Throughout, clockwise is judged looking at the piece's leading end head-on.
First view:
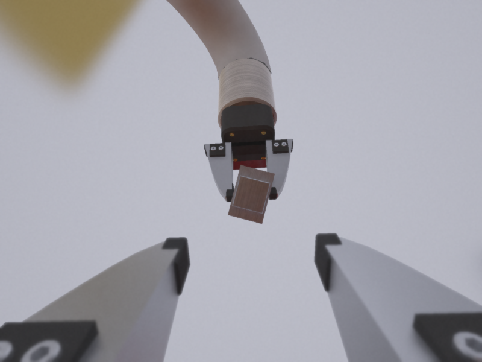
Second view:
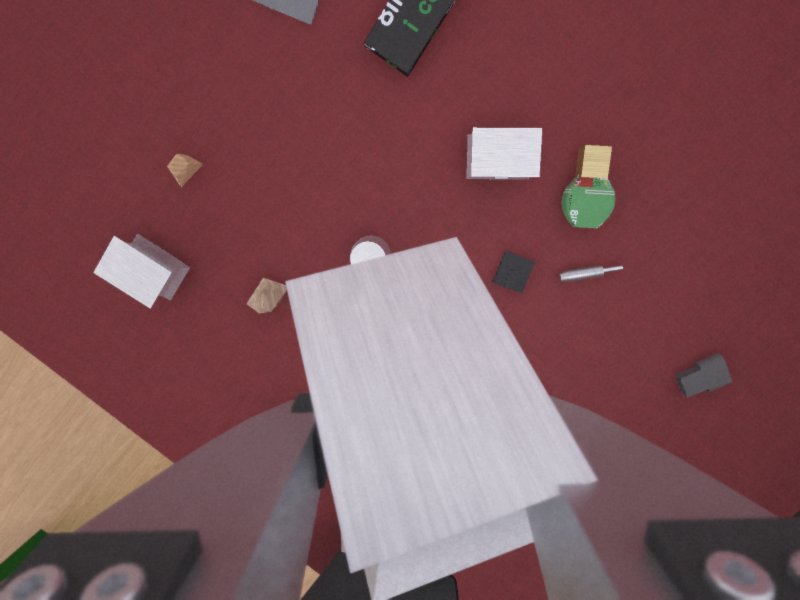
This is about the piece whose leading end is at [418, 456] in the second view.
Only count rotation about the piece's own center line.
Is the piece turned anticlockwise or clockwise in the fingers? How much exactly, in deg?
Clockwise, 17.6 deg
